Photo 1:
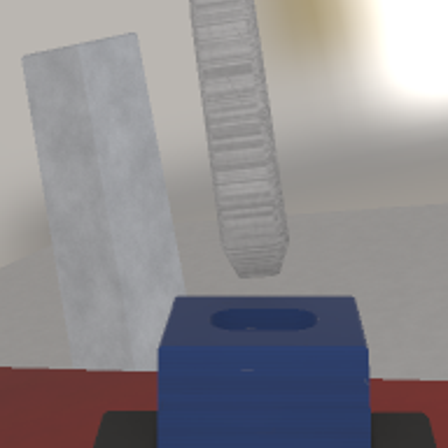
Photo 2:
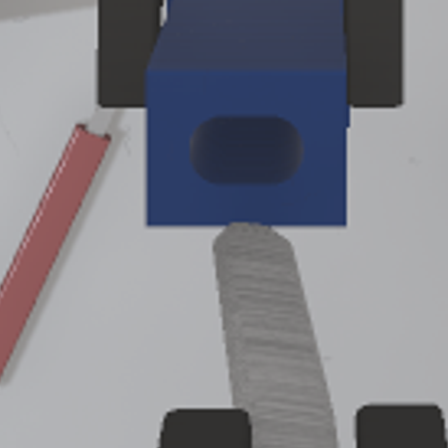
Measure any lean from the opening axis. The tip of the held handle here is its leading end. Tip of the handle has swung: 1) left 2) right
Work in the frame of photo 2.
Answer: 1
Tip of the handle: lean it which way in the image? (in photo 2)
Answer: Right
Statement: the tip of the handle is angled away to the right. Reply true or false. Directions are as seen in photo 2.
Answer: false
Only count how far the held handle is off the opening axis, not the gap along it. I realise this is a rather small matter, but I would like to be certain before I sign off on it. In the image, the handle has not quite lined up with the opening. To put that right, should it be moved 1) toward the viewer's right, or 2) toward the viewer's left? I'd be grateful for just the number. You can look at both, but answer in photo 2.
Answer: 2
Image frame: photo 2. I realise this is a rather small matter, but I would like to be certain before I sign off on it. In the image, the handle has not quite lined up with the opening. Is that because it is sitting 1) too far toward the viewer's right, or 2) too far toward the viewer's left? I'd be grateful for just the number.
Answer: 1
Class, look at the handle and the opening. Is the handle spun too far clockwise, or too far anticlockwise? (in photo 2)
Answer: clockwise
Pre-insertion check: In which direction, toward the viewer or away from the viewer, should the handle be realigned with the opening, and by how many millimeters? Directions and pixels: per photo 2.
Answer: Toward the viewer, 9 mm
